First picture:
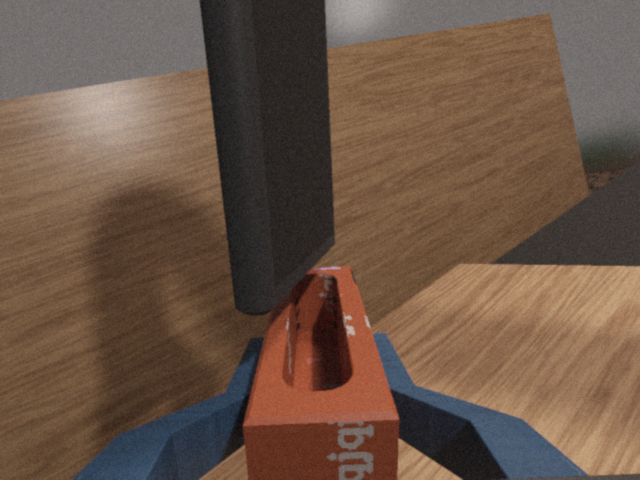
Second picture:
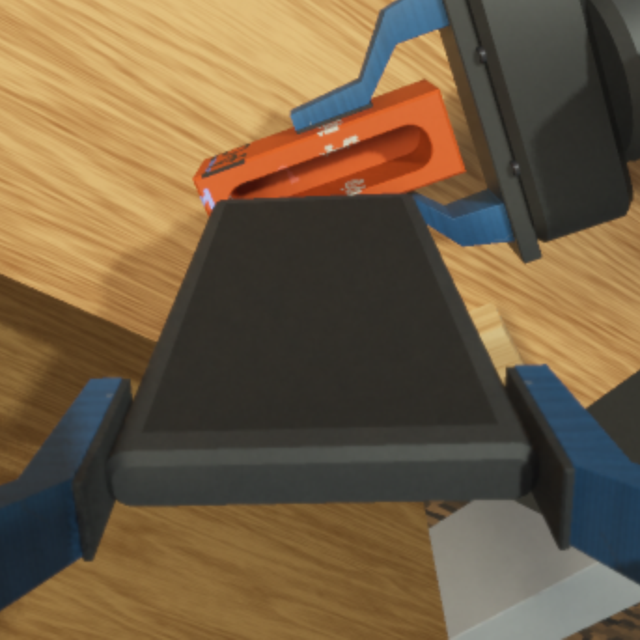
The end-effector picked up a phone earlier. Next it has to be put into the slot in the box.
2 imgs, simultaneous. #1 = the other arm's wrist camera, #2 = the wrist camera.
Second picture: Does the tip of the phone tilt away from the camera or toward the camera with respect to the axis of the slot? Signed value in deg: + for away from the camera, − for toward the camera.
-1
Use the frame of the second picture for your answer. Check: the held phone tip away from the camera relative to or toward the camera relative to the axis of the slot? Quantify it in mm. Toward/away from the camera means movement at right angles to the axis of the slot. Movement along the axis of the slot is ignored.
6 mm away
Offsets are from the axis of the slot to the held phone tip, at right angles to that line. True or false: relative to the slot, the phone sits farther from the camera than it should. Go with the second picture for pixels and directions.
True
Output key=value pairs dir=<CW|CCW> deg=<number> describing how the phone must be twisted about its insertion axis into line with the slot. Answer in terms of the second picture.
dir=CCW deg=18
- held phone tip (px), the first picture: (296, 272)
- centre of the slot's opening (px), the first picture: (315, 313)
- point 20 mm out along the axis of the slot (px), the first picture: (313, 238)
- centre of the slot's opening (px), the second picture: (328, 177)
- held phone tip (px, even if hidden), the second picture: (313, 209)
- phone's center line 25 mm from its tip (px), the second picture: (314, 243)
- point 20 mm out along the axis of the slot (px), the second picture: (331, 197)
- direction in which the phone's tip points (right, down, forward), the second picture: [0.03, -0.30, 0.95]
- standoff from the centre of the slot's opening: 9 mm
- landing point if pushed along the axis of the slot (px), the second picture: (313, 200)
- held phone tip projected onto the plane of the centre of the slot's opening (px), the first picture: (298, 303)
